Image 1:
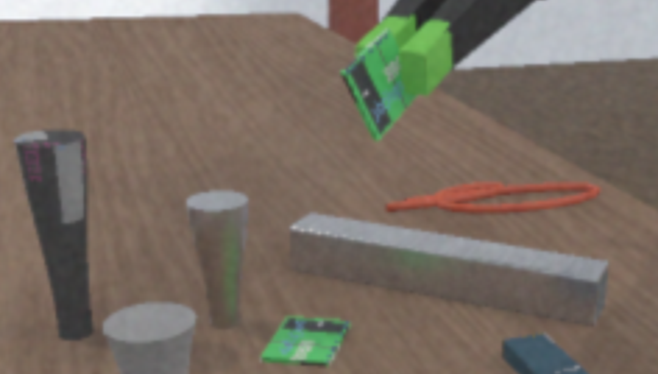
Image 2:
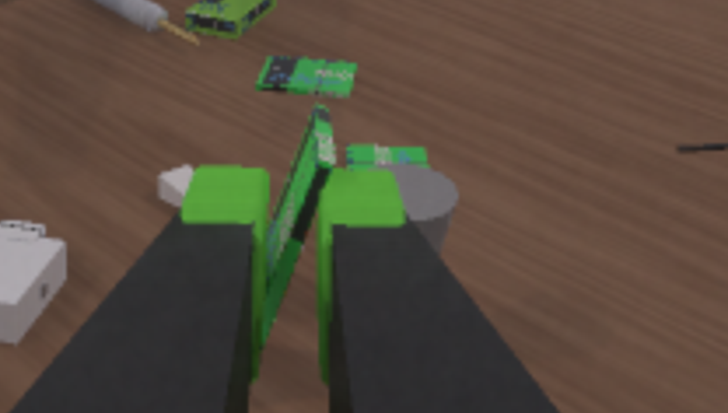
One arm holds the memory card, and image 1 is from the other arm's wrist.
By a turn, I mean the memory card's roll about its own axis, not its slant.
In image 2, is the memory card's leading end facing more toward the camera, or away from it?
away

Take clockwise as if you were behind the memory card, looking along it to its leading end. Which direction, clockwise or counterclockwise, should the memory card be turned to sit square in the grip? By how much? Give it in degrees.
20° counterclockwise

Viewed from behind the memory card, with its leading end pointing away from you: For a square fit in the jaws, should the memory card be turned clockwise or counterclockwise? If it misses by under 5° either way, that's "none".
counterclockwise
